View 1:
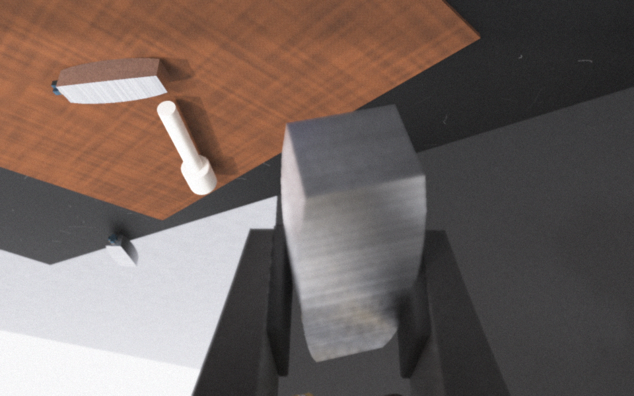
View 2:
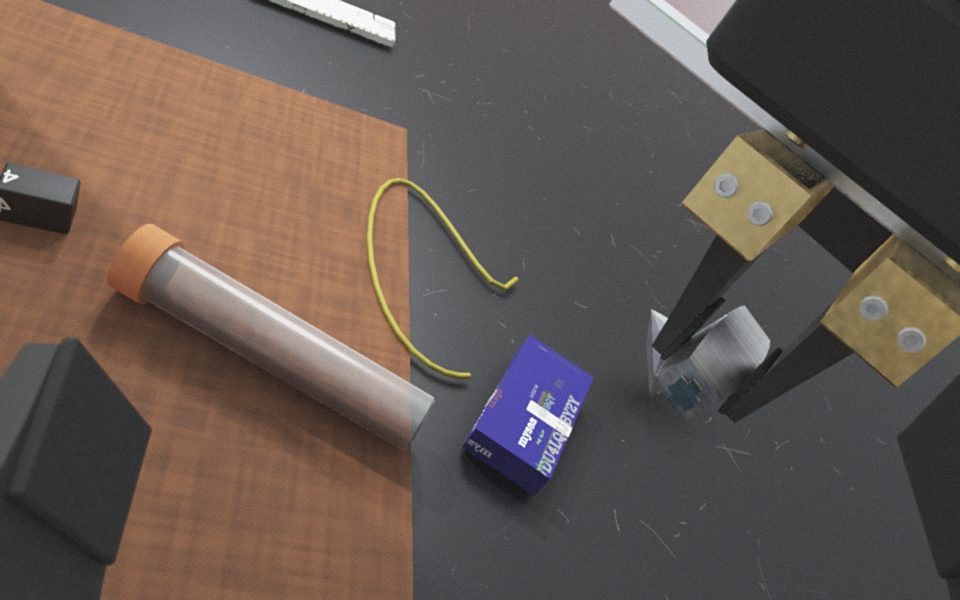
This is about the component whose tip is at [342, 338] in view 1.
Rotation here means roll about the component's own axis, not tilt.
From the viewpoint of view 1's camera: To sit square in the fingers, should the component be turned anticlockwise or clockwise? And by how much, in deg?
13° clockwise
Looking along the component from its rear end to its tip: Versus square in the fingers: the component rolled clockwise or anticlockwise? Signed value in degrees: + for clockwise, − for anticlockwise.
-13
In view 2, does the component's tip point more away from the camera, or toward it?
toward
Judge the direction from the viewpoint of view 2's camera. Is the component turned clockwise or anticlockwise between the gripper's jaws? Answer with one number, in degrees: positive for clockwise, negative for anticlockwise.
13
